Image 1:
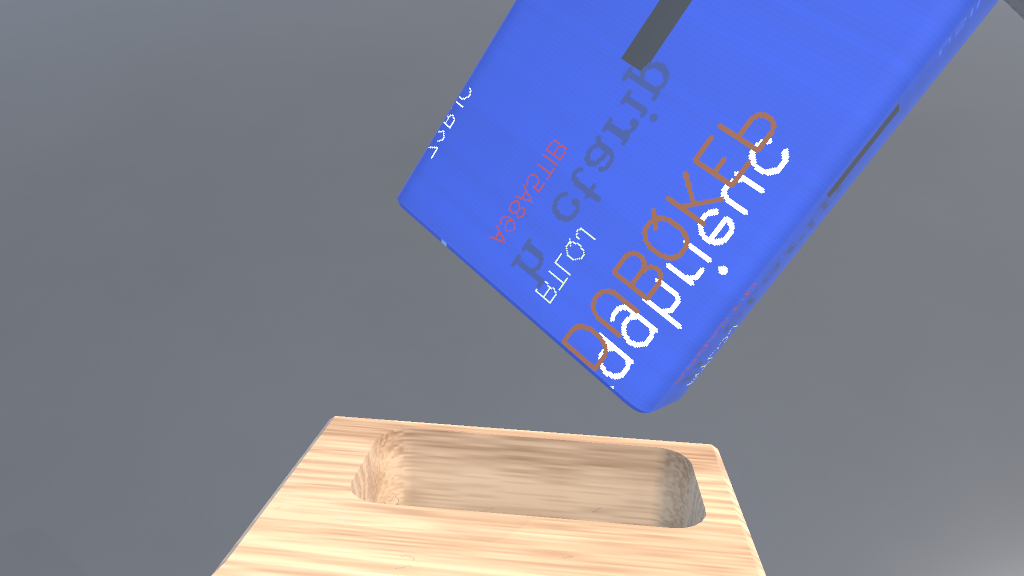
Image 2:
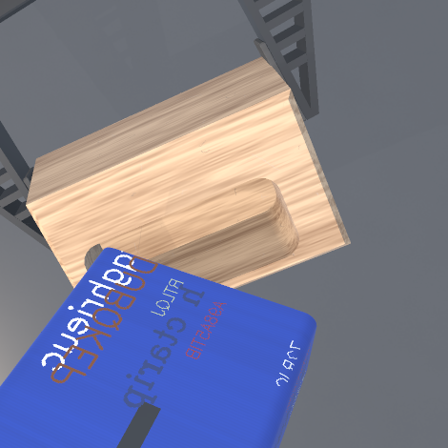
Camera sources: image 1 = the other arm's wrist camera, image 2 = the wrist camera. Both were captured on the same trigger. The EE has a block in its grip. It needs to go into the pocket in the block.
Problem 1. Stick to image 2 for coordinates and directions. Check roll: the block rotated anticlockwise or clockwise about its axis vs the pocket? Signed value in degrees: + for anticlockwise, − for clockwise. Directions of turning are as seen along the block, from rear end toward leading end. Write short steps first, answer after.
Across its leading end, its midline runs from (106, 274) to (309, 346)
Matched to the pocket, that would run from (117, 309) to (304, 305)
So it's rolled about 27° clockwise
So: -27

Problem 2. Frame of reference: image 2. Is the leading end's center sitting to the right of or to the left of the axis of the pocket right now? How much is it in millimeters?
0.4 mm left

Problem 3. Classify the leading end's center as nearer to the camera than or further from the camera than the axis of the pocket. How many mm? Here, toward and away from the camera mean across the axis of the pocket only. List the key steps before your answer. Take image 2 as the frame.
Image 2: leading end at (201, 307), pocket at (190, 251)
Image 1: leading end at (534, 298), pocket at (528, 472)
Let g be the gap along the axis, d the offset away from image 2's camera, and s the offset to the right in image 2
s ≈ -0.4 mm
In image 2 it looks 12.9 mm out along the axis: 0.51 g + 0.86 d = 12.9
In image 1 it looks 25.4 mm out along the axis: 0.87 g + 0.47 d + 0.12 s = 25.4
Solving: g = 31.1 mm, d = -3.5 mm
So: 3.5 mm nearer

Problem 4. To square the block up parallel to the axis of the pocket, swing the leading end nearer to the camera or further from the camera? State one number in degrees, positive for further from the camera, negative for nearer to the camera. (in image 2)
6

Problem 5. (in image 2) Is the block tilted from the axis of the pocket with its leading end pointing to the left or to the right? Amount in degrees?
30° right

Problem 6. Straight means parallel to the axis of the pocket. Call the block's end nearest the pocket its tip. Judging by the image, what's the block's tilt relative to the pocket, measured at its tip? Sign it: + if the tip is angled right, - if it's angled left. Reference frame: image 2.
30°
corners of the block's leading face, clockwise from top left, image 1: (393, 200), (458, 212), (677, 397), (639, 415)
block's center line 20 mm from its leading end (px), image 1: (611, 187)
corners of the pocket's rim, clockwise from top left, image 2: (76, 252), (272, 171), (305, 250), (117, 323)
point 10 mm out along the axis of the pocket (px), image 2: (195, 271)
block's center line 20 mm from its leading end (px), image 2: (166, 372)
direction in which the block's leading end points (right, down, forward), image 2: [0.48, -0.54, 0.69]
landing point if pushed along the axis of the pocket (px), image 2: (186, 240)
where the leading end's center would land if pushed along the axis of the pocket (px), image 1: (525, 483)

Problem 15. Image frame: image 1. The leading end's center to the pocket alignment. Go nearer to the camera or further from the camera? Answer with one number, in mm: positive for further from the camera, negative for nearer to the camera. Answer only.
3.4
